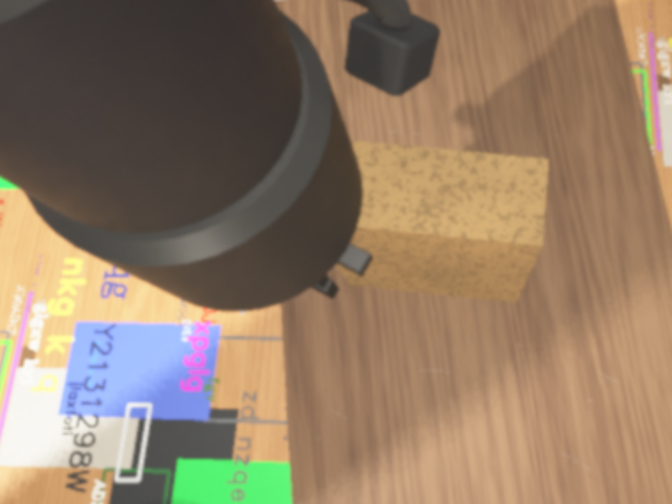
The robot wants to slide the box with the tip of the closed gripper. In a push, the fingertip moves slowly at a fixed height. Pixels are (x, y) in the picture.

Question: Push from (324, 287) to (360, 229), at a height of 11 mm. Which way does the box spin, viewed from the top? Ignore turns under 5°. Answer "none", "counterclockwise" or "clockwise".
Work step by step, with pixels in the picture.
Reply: In the picture, it goes mostly up.
The center of mass is at (433, 232). Projected to the push's height, it's at (435, 255).
The push's line passes left of the center of mass.
Pushing up, left of the center of mass, turns it clockwise.
Answer: clockwise
